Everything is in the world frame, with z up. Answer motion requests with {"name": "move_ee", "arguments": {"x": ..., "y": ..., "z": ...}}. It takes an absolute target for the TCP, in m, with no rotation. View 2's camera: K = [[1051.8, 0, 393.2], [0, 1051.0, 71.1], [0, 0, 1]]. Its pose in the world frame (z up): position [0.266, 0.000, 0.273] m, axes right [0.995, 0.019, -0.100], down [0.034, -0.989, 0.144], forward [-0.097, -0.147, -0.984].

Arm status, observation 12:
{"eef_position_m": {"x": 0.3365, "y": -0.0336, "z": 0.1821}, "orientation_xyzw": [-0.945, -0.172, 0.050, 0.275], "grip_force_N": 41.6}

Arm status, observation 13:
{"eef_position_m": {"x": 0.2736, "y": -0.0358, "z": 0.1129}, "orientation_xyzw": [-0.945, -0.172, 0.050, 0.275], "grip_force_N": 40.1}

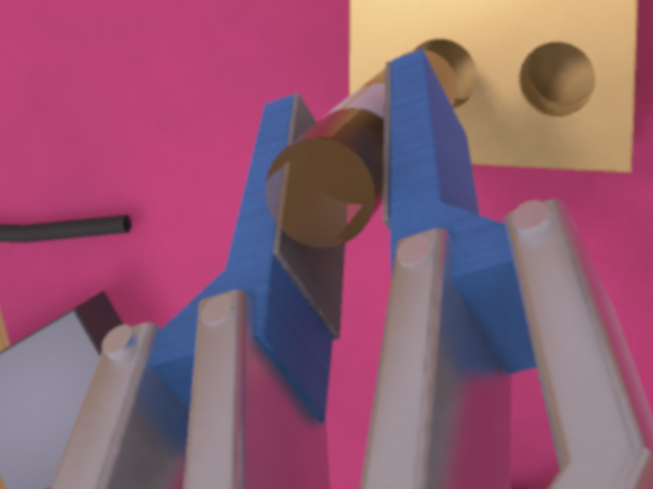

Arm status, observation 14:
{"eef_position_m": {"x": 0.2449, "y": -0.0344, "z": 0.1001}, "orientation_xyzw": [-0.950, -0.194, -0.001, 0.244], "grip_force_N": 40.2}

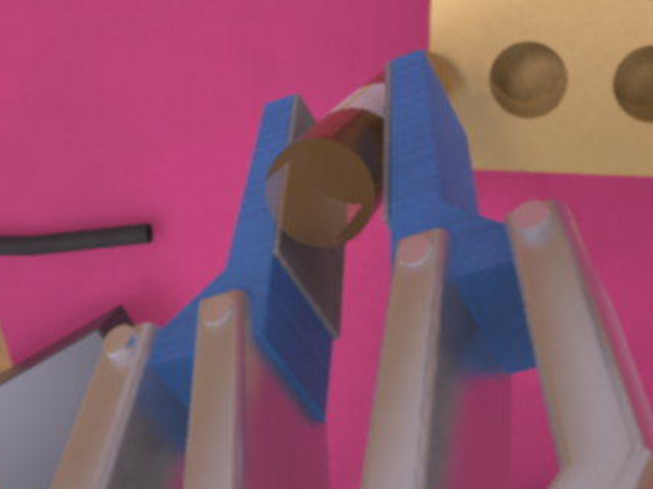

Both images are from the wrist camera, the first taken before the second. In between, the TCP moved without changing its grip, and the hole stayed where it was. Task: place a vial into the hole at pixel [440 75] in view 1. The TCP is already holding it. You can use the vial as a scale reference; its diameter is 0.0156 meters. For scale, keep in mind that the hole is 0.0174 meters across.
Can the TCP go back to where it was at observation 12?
{"name": "move_ee", "arguments": {"x": 0.3365, "y": -0.0336, "z": 0.1821}}

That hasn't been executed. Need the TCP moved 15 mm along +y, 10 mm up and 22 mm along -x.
{"name": "move_ee", "arguments": {"x": 0.2229, "y": -0.0194, "z": 0.1101}}
